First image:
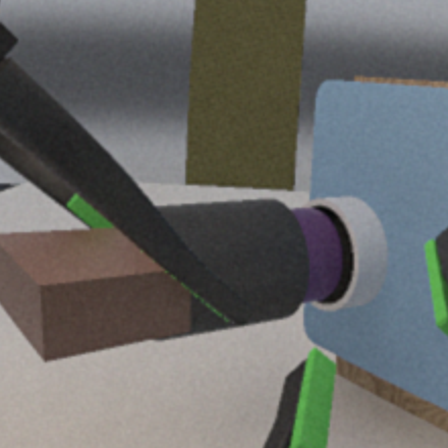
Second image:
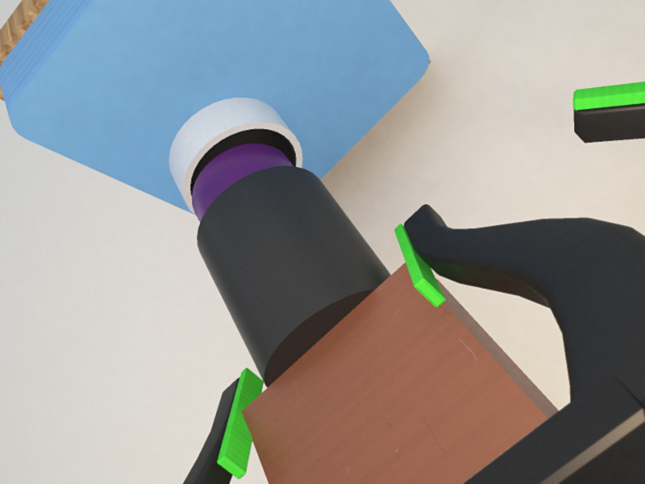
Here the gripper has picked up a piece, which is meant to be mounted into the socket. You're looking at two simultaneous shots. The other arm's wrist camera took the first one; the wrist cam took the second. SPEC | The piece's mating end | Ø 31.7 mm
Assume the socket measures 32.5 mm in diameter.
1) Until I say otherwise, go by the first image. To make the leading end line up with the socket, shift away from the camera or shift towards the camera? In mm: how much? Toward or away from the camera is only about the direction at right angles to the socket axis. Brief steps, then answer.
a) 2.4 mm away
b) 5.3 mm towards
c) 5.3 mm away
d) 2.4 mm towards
The first image: leading end at (313, 253), socket at (321, 255)
The second image: leading end at (241, 185), socket at (245, 176)
Let g be the gap along the axis, d the offset away from the first image's camera, and s the offset downward in the first image
s ≈ -0.7 mm
In the first image it looks 2.6 mm out along the axis: 0.8 g + 0.6 d = 2.6
In the second image it looks -2.3 mm across the axis (right is positive): -0.79 d + 0.61 s = -2.3
Solving: g = 1.5 mm, d = 2.4 mm
Answer: d
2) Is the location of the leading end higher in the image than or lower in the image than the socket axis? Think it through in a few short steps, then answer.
Leading end at (313, 253), socket at (321, 255)
Gap along the axis ≈ 1.4 mm
Pushed straight in, it lands at (317, 253)
Its miss has a component of 2.1 px up in the image
Scale that way ≈ 2.97 px/mm
Offset = 2.1 / 2.97 = 0.7 mm
Answer: higher
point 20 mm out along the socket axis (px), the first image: (272, 261)
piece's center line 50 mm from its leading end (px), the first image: (180, 270)
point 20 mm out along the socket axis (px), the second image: (273, 221)
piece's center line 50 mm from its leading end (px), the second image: (319, 311)
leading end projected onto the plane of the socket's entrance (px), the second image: (239, 182)
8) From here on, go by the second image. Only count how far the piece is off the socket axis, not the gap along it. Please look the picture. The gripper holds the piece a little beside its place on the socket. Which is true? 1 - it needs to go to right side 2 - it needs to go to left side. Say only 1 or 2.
1
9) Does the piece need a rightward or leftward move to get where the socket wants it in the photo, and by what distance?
Rightward, 2.3 mm
